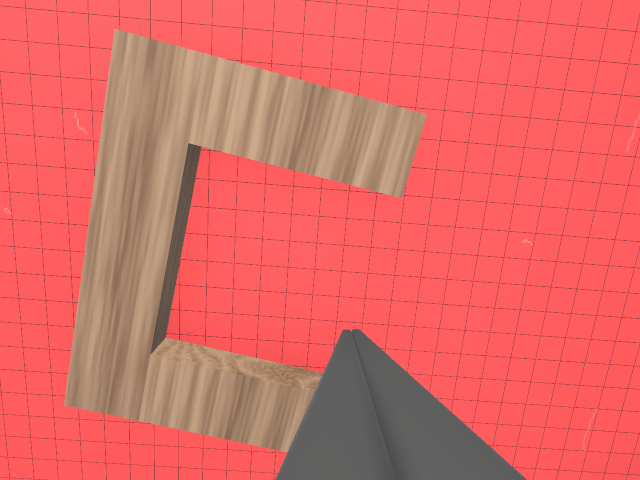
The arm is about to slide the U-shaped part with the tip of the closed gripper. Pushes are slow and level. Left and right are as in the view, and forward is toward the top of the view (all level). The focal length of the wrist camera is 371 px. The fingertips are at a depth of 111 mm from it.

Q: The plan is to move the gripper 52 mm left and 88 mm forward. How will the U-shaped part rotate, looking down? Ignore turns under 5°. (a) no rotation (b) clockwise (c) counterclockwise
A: c
